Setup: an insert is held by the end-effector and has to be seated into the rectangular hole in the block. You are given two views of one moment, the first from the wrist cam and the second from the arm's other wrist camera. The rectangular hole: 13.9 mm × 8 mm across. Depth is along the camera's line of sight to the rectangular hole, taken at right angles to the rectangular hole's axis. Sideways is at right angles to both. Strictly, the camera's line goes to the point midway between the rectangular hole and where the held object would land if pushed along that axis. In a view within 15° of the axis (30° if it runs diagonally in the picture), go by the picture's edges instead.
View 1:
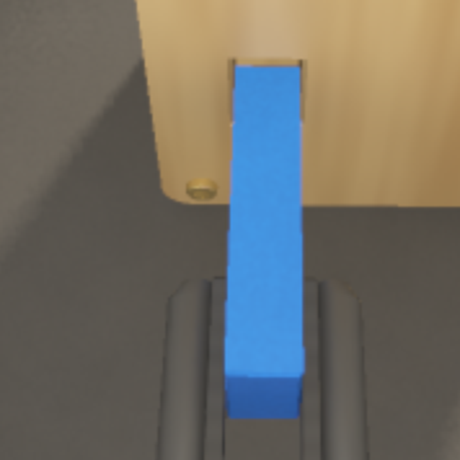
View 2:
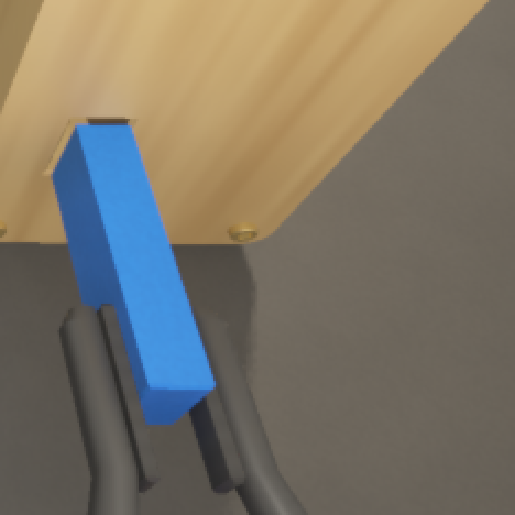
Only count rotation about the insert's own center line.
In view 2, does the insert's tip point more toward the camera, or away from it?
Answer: Away
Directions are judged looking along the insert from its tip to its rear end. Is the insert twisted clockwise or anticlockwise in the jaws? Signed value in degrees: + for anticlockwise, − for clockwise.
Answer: 0
